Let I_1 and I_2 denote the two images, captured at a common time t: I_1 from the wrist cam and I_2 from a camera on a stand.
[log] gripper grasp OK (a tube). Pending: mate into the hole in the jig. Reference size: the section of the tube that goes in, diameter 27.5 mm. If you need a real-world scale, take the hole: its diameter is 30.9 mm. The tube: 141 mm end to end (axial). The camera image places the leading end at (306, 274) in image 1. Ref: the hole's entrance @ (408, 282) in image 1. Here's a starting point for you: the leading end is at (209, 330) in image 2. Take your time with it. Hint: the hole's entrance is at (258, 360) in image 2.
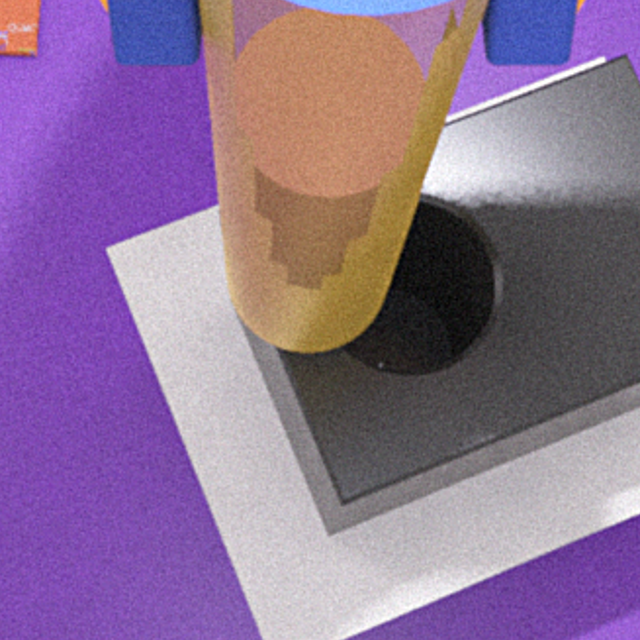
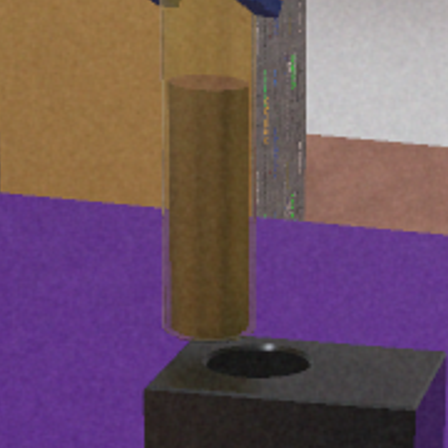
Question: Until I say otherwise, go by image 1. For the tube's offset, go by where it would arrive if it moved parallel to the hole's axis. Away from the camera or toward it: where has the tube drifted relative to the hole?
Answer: Toward it

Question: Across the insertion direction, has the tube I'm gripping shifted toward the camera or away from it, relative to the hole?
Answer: It has shifted toward the camera.

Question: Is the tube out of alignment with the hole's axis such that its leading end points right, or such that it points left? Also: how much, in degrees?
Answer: left, 1°

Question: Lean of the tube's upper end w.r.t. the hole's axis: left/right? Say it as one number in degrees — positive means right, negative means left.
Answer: 1
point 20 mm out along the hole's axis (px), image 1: (420, 250)
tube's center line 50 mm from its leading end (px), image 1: (318, 178)
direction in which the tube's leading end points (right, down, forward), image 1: [-0.06, 0.17, 0.98]
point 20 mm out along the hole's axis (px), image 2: (258, 298)
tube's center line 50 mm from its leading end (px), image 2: (209, 172)
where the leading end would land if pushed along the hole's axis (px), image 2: (209, 350)
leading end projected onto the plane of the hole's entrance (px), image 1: (306, 284)
